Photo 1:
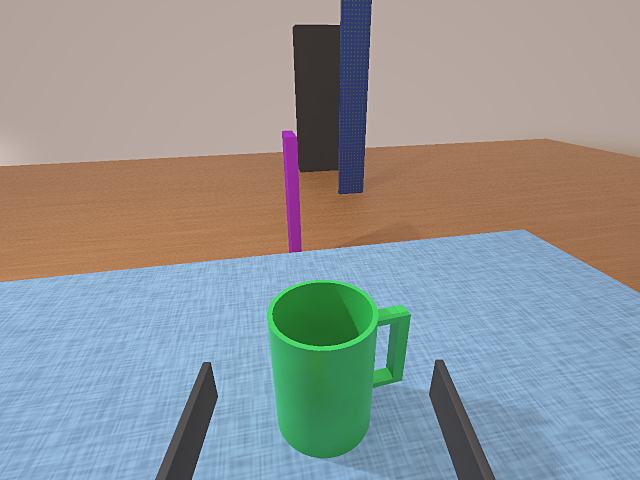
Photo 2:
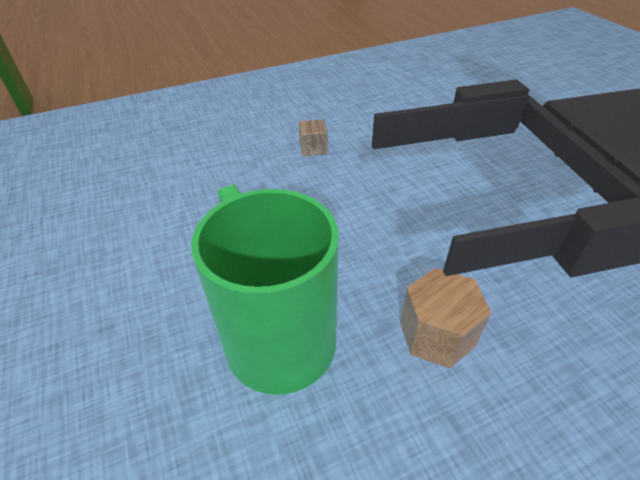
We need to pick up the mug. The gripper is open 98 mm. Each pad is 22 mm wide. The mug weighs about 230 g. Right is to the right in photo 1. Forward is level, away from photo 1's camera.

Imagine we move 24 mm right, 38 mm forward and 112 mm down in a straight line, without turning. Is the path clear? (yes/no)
no
